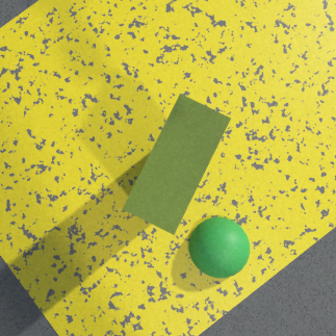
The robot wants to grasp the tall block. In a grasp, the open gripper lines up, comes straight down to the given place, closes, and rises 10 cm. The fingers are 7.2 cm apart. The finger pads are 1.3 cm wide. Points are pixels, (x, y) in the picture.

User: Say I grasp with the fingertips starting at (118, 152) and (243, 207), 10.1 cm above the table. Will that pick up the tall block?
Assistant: Yes.
